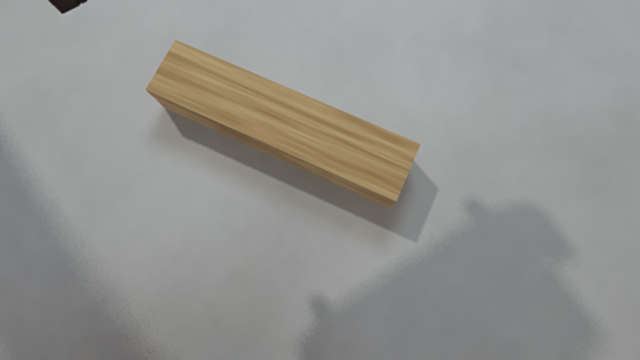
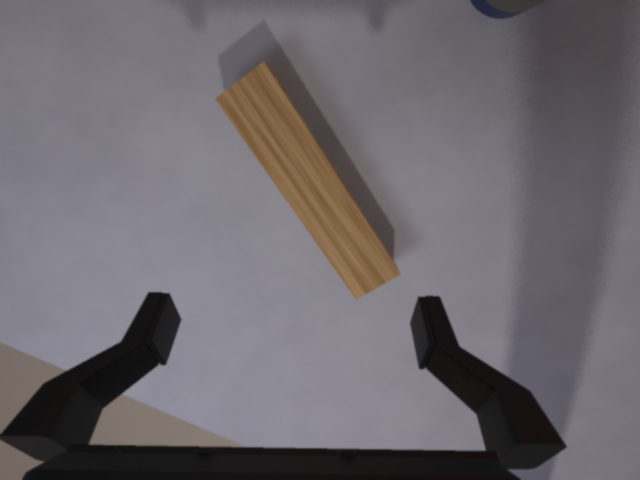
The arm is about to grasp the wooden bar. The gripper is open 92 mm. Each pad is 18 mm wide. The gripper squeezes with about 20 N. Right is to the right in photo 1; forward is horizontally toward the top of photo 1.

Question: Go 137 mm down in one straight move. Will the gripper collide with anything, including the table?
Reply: Yes.
